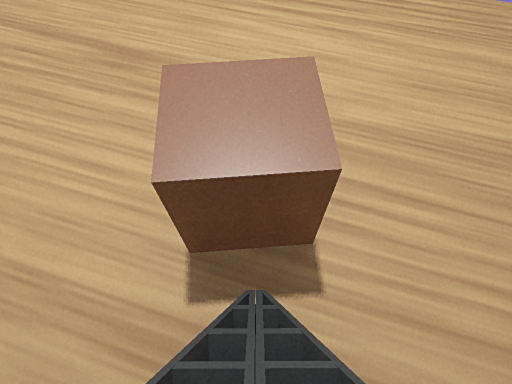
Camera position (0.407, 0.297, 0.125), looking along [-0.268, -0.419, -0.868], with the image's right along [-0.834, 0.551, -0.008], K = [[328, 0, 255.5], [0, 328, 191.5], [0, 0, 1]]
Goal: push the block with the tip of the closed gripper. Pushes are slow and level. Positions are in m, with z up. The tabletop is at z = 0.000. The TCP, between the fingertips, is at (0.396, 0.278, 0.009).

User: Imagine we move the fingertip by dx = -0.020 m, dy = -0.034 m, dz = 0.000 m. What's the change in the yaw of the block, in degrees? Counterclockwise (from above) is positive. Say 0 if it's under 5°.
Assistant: 0

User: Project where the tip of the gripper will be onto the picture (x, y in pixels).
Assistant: (251, 203)

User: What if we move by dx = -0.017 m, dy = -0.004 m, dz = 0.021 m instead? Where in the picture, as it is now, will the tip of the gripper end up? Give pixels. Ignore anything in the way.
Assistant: (295, 250)

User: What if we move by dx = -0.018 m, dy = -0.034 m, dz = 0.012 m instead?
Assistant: (245, 191)
